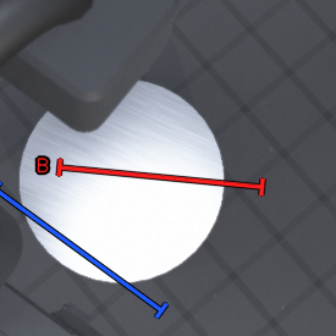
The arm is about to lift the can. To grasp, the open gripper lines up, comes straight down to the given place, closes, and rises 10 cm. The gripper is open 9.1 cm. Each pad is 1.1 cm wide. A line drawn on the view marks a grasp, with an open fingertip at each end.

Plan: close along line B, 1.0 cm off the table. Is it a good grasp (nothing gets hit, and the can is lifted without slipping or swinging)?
No.
